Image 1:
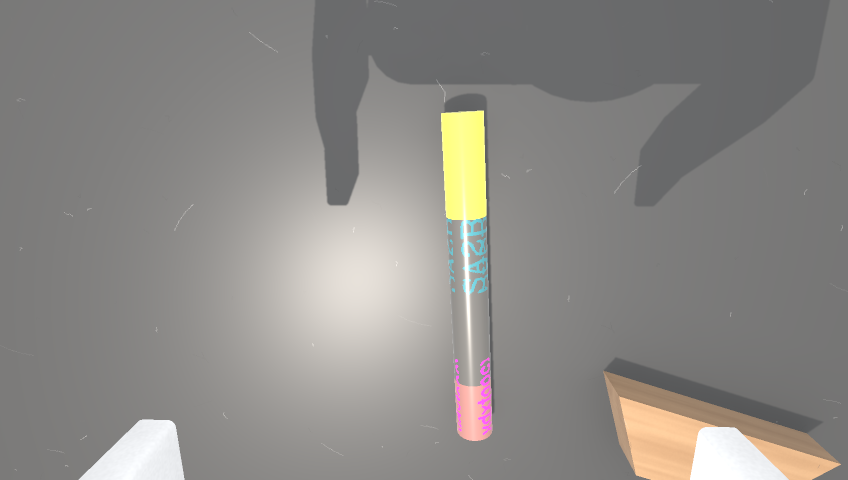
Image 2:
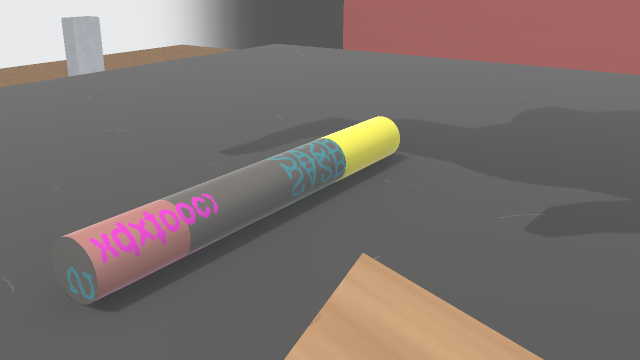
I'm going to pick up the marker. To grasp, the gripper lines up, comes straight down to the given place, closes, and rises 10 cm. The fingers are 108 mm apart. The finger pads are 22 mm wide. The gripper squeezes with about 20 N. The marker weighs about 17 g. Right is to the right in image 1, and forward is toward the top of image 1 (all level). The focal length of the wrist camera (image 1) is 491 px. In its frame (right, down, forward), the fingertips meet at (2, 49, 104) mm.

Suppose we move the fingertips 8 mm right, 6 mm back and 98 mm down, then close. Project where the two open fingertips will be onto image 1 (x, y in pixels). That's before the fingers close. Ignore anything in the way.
(321, 307) and (587, 309)

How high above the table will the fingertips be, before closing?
15 mm

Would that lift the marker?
No.

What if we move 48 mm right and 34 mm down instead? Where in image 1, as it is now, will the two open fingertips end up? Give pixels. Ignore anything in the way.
(411, 380) and (804, 384)

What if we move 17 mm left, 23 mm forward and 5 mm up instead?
(67, 382) and (632, 388)
